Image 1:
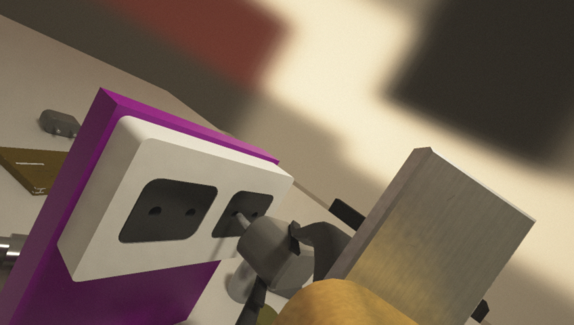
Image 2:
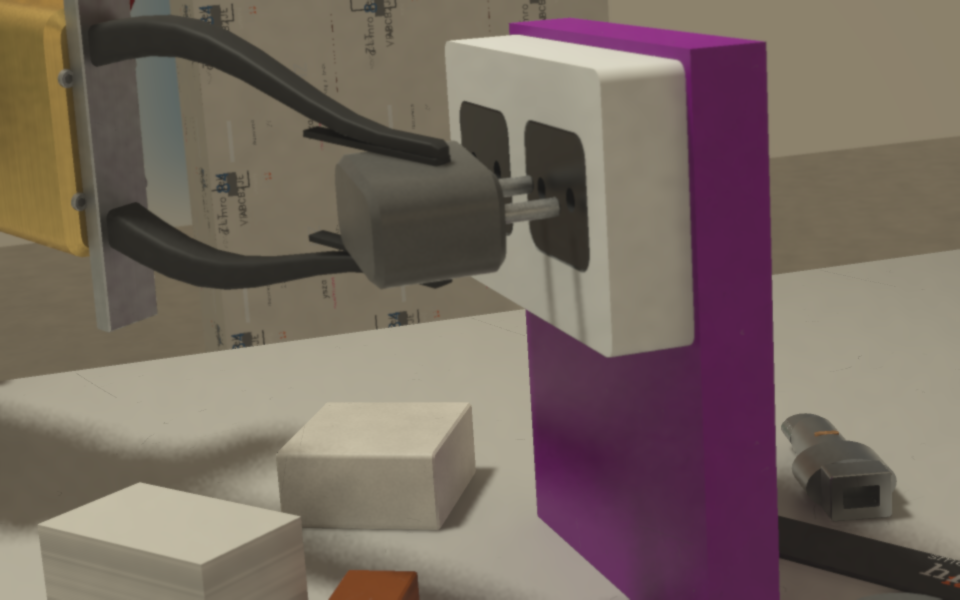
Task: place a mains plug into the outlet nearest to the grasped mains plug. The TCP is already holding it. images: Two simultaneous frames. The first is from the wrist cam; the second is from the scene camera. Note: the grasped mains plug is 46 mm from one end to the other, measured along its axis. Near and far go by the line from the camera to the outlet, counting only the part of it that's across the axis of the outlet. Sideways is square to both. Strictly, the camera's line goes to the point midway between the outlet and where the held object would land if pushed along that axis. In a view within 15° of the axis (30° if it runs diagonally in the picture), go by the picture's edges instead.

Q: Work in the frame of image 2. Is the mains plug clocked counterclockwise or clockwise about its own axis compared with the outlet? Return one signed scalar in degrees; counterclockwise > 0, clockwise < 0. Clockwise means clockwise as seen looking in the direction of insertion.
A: -8
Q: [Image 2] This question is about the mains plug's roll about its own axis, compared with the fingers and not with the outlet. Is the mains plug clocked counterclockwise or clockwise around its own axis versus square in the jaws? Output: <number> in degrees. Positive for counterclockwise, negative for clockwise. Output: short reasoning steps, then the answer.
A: Across its tip, its midline runs from (544, 186) to (545, 203)
Square in the fingers, that would run from (544, 186) to (545, 203)
So it's rolled about 0°
So: 0
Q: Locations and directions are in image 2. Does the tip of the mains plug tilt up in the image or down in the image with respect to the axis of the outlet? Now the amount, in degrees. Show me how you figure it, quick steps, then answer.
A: Tip at (544, 195)
30 mm back along its center line: (421, 212)
If it were straight, that would be at (422, 209)
The difference has a component of 2.2 px down in the image
At about 4.36 px/mm, that's 2.2 / 4.36 = 0.5 mm
Its back end leans asin(0.5 / 30) = 1° that way, so its tip points up in the image
So: 1° up
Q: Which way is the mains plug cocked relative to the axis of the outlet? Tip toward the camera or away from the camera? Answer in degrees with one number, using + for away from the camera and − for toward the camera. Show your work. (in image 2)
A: Tip at (544, 195)
30 mm back along its center line: (421, 212)
If it were straight, that would be at (422, 209)
The difference has a component of 1.3 px away from the camera
At about 1.18 px/mm, that's 1.3 / 1.18 = 1.1 mm
Its back end leans asin(1.1 / 30) = 2° that way, so its tip points toward the camera
So: -2
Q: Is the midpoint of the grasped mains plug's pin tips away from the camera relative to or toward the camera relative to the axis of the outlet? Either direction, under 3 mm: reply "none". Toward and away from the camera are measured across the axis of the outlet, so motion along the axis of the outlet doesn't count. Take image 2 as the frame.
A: none
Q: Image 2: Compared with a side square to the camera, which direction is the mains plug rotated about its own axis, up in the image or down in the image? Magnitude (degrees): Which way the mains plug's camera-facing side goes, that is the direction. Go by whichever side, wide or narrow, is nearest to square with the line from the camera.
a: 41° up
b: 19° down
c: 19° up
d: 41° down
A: b
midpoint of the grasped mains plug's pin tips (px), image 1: (247, 217)
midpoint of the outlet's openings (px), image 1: (244, 215)
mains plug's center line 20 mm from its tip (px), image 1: (268, 239)
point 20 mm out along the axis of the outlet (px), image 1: (267, 236)
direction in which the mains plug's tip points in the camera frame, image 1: [-0.67, -0.50, 0.54]
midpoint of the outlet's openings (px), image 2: (555, 194)
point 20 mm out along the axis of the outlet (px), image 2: (474, 203)
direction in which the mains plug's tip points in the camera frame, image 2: [0.95, -0.15, 0.26]
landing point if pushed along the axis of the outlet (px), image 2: (554, 193)
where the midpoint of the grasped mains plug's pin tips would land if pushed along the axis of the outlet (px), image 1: (244, 215)
